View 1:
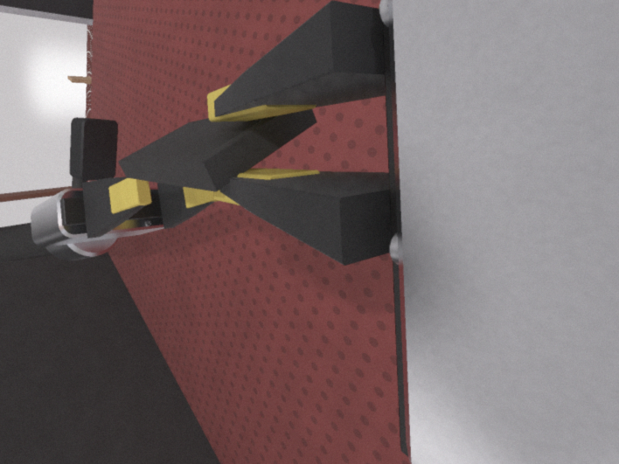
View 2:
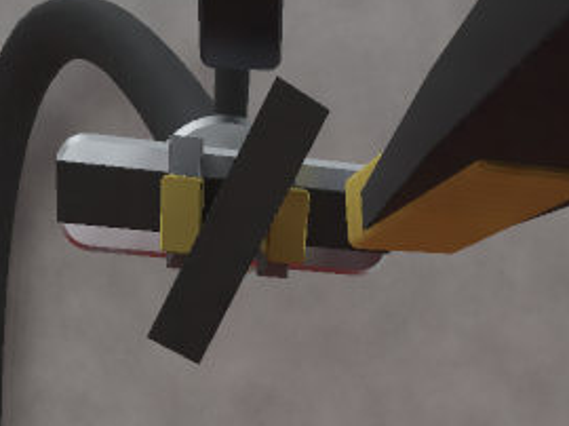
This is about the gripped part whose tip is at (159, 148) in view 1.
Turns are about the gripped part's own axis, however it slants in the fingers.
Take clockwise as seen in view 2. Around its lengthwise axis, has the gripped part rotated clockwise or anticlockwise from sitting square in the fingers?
Clockwise
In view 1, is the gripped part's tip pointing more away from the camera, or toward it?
Away
